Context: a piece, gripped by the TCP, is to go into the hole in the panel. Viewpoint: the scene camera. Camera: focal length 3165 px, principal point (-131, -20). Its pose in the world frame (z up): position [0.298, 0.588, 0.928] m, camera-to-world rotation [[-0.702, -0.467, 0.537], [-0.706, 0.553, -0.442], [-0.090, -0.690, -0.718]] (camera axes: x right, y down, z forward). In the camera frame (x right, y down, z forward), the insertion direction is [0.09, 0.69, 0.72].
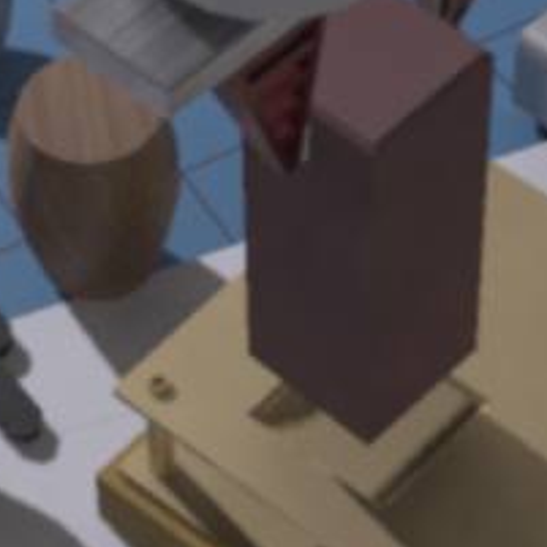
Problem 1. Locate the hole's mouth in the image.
(368, 408)
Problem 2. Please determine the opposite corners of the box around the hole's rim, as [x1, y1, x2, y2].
[254, 318, 483, 503]
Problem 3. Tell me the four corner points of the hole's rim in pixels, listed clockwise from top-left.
(254, 414), (356, 318), (483, 402), (381, 503)
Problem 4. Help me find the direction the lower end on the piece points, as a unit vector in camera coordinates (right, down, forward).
[0.10, 0.67, 0.73]
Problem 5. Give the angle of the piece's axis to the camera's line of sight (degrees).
36
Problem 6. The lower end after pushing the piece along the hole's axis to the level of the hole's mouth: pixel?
(360, 392)
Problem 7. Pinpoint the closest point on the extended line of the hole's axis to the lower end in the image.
(370, 371)
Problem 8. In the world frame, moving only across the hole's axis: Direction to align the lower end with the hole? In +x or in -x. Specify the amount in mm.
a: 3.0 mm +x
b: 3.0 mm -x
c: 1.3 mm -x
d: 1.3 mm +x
b
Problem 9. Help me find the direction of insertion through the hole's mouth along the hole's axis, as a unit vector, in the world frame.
[0.00, 0.00, -1.00]
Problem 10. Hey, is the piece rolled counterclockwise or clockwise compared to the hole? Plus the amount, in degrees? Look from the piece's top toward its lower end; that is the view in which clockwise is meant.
3° clockwise
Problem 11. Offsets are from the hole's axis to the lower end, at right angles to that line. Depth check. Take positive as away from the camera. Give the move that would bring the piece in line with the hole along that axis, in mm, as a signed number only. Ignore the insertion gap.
-3.1
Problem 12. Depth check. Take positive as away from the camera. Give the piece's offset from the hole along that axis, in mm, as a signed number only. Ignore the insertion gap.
+3.1
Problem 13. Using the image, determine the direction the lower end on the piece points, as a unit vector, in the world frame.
[0.01, -0.03, -1.00]
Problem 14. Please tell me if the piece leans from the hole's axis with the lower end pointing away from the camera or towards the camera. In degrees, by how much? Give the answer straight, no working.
1° away
